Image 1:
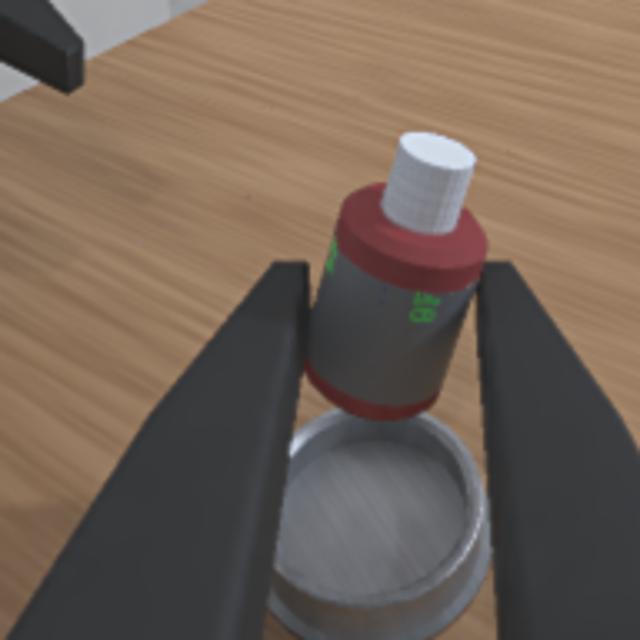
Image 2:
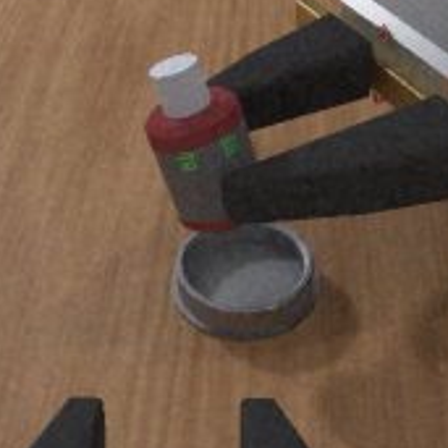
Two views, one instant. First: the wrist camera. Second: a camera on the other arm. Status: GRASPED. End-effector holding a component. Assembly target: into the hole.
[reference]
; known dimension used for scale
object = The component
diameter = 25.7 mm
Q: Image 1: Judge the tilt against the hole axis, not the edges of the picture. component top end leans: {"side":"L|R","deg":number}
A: {"side":"R","deg":16.3}
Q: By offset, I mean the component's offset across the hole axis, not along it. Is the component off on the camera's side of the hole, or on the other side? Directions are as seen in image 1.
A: the other side
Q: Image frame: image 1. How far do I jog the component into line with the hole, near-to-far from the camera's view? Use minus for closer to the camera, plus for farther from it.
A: -5.9 mm
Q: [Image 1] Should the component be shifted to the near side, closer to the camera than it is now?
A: Yes
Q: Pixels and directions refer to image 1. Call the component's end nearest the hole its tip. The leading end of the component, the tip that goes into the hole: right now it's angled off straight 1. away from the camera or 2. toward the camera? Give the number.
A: 2
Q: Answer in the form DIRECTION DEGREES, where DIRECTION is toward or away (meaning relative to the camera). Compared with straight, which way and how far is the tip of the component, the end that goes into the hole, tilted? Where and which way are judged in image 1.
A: toward 8.6
